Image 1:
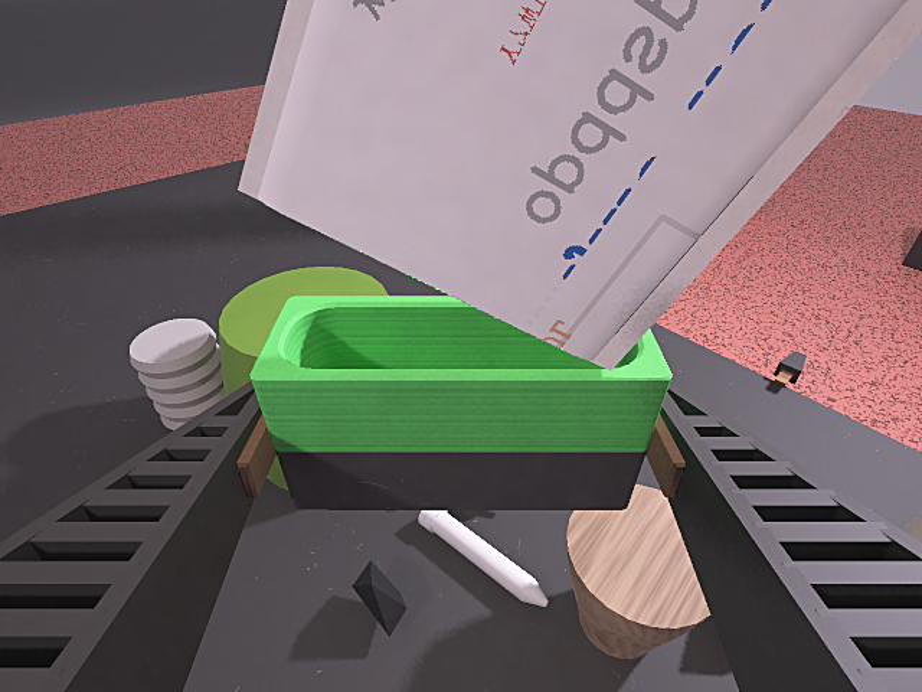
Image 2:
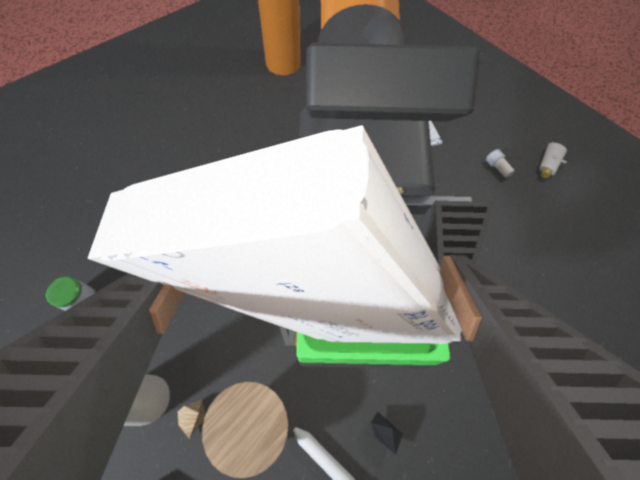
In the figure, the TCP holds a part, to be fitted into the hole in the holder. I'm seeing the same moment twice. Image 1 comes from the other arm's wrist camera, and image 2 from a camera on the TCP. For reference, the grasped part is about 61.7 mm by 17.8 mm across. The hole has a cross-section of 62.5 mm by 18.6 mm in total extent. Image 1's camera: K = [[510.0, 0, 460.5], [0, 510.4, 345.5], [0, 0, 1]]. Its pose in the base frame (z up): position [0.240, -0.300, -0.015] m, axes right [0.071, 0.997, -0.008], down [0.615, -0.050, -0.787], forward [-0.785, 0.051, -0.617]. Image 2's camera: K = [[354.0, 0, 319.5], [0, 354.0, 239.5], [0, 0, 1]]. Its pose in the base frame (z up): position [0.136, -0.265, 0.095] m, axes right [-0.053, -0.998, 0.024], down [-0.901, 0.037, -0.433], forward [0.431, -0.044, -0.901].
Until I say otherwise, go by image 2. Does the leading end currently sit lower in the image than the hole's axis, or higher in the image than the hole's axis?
Higher
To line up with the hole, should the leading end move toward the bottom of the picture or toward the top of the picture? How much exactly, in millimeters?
1 mm down
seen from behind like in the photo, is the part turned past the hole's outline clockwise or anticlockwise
clockwise
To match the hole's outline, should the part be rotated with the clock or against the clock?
against
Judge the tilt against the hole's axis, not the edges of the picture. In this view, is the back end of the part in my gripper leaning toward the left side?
Yes
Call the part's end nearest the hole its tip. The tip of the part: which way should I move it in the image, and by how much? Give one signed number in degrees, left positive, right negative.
27.6°
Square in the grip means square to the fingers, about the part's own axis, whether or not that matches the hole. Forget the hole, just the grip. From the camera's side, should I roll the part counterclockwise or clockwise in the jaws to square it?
counterclockwise
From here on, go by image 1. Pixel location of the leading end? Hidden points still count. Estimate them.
(443, 262)
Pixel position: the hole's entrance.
(461, 332)
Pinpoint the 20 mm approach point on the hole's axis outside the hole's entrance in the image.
(460, 228)
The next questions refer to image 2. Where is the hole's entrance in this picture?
(372, 330)
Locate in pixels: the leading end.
(384, 320)
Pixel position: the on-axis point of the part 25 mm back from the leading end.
(363, 307)
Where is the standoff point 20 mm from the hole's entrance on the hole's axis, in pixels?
(379, 321)
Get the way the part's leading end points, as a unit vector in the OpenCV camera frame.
[0.45, 0.38, 0.81]
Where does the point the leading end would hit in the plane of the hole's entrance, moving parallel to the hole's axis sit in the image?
(378, 328)
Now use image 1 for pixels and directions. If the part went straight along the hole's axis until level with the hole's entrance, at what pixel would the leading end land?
(444, 337)
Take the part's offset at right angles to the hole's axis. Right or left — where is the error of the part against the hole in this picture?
Left
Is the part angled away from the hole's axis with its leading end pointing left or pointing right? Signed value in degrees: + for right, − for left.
-27.6
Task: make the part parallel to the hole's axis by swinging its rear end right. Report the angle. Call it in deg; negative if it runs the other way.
-27.6
